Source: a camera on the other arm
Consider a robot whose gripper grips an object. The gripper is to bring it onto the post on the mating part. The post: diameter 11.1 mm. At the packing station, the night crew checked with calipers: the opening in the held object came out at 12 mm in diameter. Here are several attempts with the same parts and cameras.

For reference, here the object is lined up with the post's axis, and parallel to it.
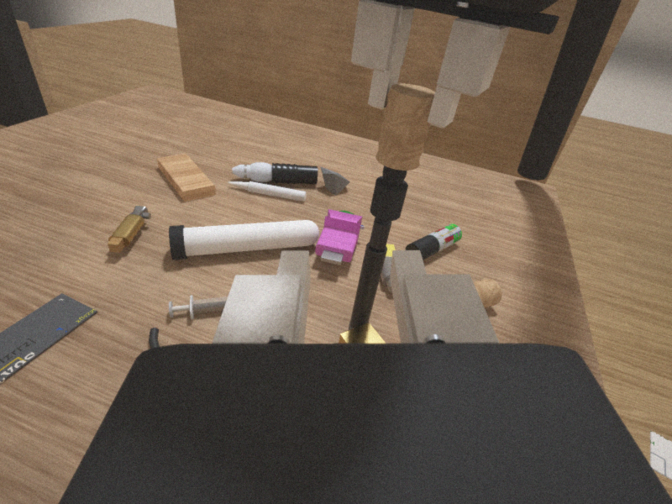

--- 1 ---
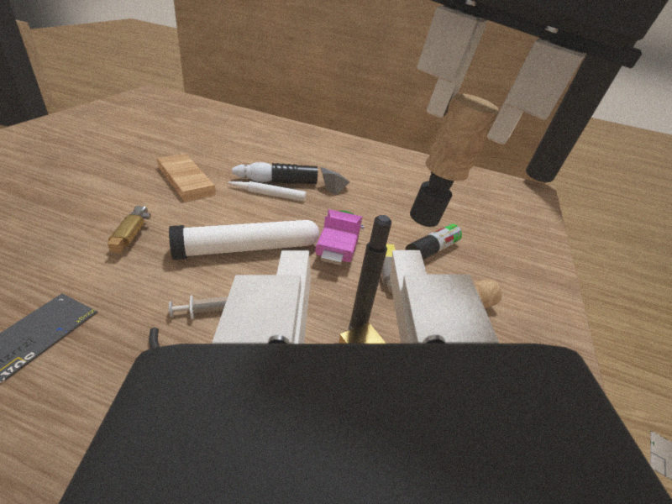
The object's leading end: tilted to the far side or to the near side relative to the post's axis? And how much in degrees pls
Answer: far side, 2 degrees

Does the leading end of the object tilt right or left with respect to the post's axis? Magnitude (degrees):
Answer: left, 6 degrees

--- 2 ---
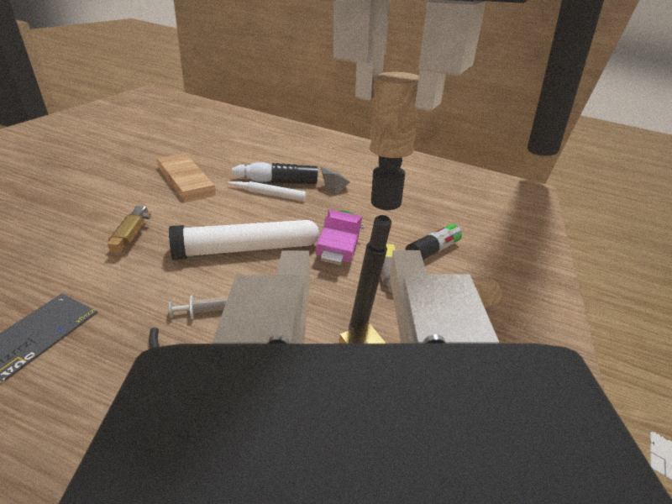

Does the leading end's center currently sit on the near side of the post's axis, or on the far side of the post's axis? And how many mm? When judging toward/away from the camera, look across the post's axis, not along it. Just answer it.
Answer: far side, 4.9 mm

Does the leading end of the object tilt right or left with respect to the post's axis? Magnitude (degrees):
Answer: right, 6 degrees

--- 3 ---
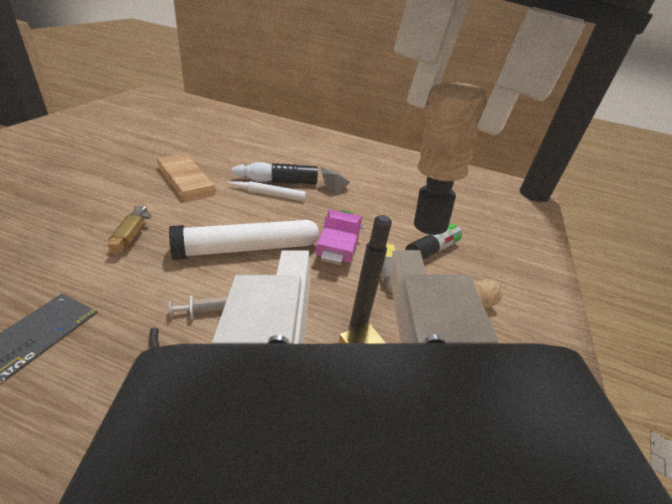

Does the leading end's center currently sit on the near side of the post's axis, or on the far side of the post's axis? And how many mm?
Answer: near side, 15.7 mm

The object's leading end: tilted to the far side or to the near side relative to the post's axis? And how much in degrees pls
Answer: far side, 4 degrees

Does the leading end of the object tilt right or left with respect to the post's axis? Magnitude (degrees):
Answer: right, 6 degrees

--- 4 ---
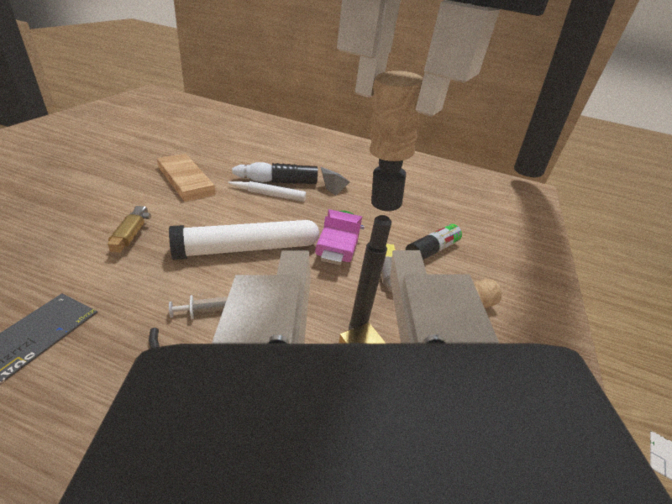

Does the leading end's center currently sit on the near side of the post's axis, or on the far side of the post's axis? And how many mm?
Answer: far side, 2.3 mm

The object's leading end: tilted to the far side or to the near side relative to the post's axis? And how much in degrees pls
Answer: far side, 6 degrees

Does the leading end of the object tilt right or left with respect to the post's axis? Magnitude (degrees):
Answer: right, 6 degrees

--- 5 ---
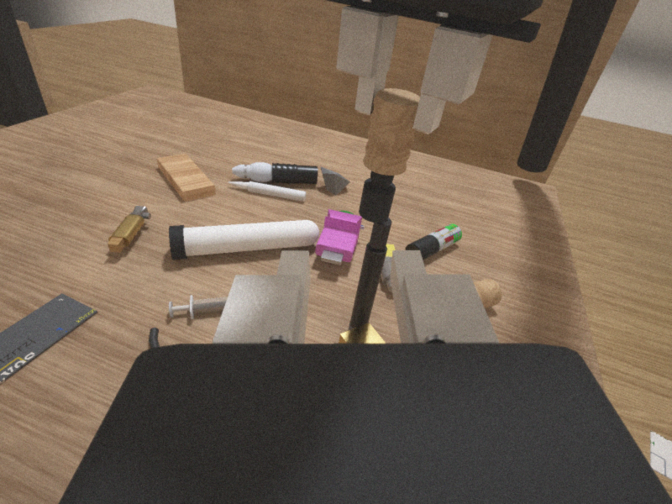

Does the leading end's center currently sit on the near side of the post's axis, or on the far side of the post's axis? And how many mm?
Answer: far side, 1.2 mm

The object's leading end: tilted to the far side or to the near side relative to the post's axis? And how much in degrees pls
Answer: far side, 4 degrees

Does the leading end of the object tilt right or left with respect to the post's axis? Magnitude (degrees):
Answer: 0 degrees

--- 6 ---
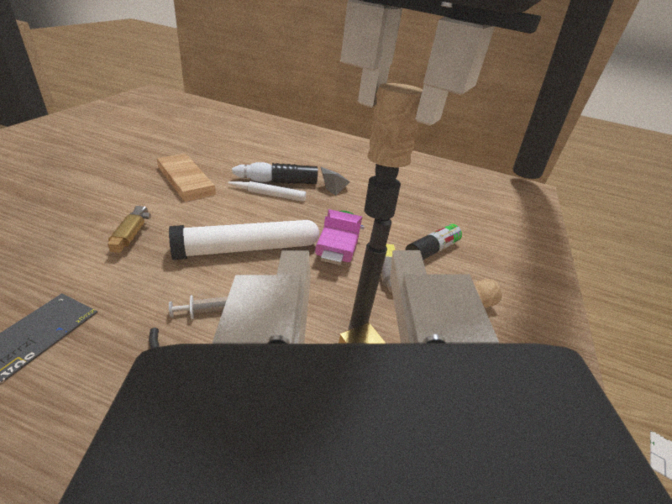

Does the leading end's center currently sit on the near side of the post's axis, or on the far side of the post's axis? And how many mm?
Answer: far side, 0.6 mm

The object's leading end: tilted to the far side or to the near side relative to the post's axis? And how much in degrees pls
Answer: near side, 2 degrees

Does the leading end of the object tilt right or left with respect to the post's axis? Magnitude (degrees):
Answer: right, 2 degrees

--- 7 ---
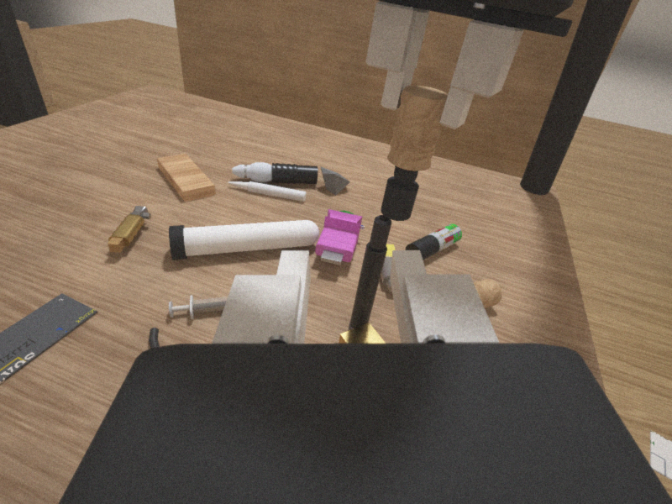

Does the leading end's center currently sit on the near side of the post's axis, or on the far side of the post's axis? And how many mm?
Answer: far side, 4.0 mm

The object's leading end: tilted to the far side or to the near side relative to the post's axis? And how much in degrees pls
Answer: 0 degrees

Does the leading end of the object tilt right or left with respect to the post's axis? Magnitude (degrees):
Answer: 0 degrees
